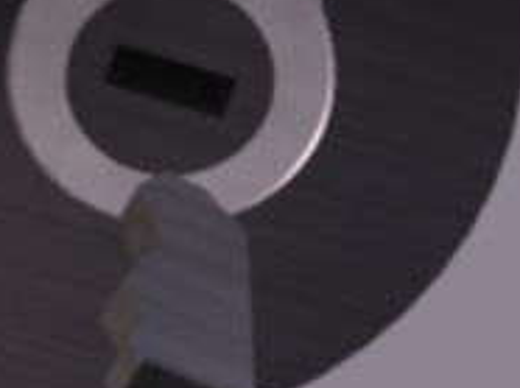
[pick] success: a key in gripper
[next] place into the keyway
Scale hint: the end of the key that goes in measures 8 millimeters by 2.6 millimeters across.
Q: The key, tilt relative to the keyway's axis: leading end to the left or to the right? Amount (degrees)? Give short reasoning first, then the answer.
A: Leading end at (174, 196)
10 mm back along its center line: (172, 287)
If it were straight, that would be at (176, 278)
The difference has a component of 4.0 px to the left
At about 18.81 px/mm, that's 4.0 / 18.81 = 0.2 mm
Its back end leans asin(0.2 / 10) = 1° that way, so its leading end points to the right
Final answer: Right, 1°
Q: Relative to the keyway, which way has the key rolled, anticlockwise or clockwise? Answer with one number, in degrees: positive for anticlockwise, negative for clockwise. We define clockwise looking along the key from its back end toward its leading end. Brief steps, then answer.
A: Across its leading end, its midline runs from (156, 188) to (193, 204)
Matched to the keyway, that would run from (155, 190) to (194, 202)
So it's rolled about 8° clockwise
Final answer: -8
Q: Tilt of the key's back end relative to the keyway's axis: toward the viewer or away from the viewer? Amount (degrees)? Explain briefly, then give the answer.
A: Leading end at (174, 196)
10 mm back along its center line: (172, 287)
If it were straight, that would be at (176, 278)
The difference has a component of 9.2 px away from the viewer
At about 16.65 px/mm, that's 9.2 / 16.65 = 0.6 mm
Its back end leans asin(0.6 / 10) = 3° that way, so its leading end points toward the viewer
Final answer: Away, 3°
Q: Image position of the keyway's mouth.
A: (169, 80)
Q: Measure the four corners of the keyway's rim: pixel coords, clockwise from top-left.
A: (116, 42), (237, 79), (222, 119), (102, 82)
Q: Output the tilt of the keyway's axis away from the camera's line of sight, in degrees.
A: 22°
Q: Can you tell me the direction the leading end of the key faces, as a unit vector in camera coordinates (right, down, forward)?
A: [0.04, -0.42, 0.91]
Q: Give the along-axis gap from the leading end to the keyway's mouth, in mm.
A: 17.6 mm
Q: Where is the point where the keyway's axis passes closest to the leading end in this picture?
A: (172, 195)
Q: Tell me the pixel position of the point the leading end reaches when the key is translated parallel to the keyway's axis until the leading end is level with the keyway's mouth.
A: (172, 81)
